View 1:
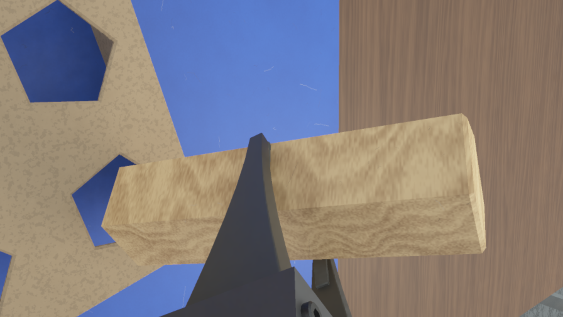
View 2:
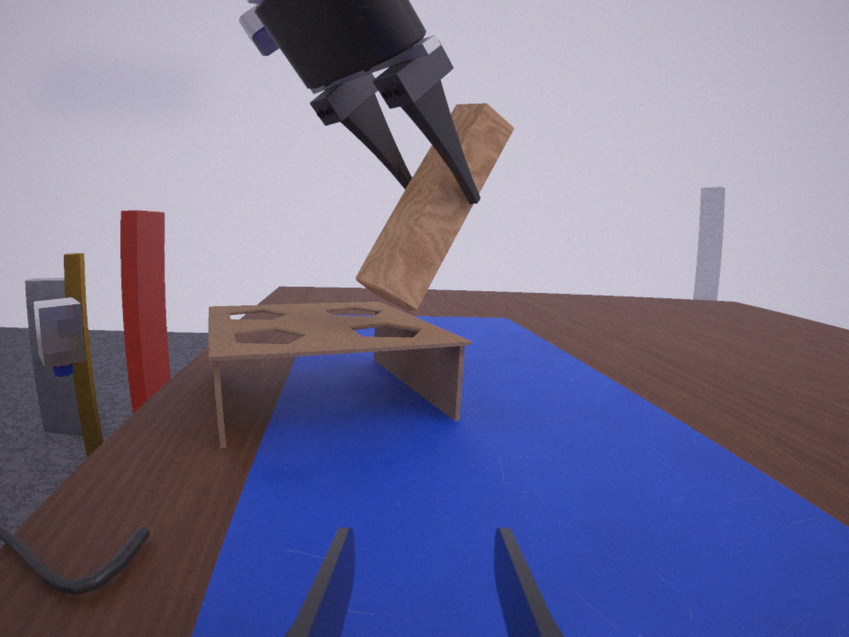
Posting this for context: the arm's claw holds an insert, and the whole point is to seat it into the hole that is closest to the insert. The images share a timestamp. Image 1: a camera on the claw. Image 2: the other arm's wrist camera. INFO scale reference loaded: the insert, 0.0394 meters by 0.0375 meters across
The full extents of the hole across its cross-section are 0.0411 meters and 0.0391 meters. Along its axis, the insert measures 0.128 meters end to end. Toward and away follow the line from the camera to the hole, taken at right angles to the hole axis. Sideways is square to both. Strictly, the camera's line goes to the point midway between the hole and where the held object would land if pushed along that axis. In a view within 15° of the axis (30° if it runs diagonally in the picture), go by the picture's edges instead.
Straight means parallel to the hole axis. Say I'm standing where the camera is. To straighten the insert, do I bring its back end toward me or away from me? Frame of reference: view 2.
Toward
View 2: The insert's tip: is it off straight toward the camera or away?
Toward, by 14.1°.
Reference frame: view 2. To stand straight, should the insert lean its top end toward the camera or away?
toward
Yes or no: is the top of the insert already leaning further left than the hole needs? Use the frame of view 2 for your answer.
no
